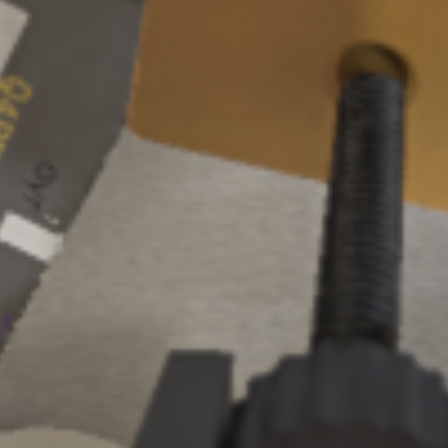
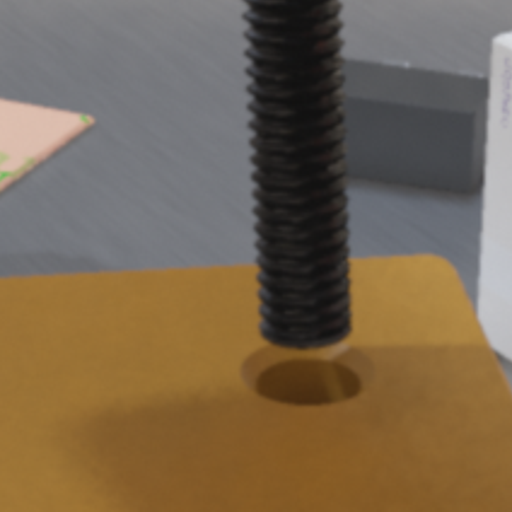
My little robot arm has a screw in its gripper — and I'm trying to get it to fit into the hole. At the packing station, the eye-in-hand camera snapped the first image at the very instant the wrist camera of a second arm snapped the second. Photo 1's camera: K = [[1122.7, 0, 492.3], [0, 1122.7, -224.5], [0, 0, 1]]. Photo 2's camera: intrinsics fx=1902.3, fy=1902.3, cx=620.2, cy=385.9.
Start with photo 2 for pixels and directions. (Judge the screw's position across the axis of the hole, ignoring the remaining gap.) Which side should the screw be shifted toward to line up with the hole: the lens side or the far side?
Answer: the lens side
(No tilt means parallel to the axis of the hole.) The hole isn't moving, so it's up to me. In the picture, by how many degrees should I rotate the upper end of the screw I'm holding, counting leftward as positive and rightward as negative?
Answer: -2°
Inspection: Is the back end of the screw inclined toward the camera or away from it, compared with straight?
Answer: The back end is inclined 6° away from the camera.
